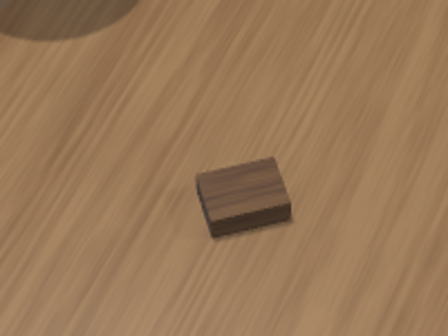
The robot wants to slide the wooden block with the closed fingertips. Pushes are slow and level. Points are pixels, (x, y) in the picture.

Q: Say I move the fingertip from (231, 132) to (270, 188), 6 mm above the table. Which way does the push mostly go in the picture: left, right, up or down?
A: down

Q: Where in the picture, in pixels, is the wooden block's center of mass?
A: (243, 197)

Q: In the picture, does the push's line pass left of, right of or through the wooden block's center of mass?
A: Right of it

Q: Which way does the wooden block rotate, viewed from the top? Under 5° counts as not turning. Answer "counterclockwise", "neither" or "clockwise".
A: clockwise
